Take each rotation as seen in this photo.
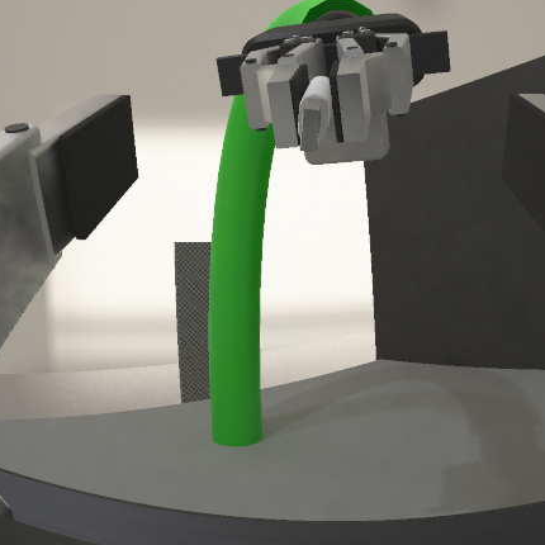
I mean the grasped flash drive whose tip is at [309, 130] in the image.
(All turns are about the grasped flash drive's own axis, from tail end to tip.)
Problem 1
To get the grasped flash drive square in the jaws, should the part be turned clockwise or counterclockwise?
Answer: Counterclockwise
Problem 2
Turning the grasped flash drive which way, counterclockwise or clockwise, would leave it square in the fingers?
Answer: Counterclockwise
